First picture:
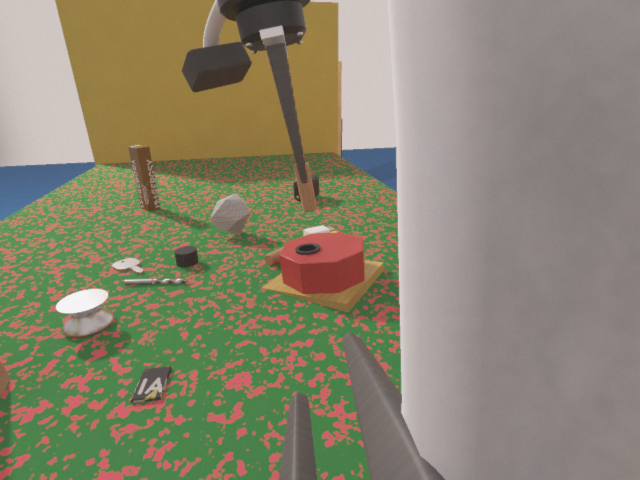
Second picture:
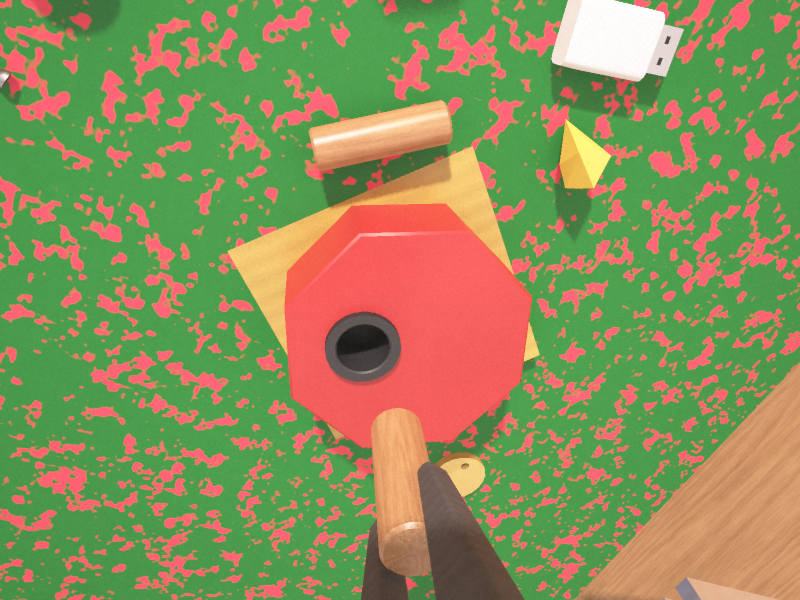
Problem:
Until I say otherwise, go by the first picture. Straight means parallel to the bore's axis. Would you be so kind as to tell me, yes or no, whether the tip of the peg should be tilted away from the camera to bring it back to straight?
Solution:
Yes

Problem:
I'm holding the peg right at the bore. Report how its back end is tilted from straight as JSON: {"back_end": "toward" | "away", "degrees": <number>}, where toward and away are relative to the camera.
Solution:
{"back_end": "away", "degrees": 2}

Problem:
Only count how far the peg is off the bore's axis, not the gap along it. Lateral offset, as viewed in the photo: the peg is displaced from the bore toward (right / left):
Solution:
Right

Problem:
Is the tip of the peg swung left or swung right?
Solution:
It's swung right.

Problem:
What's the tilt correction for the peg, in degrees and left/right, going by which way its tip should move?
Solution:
6° left

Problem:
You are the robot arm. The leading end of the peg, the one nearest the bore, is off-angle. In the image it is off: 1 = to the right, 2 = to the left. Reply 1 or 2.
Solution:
1
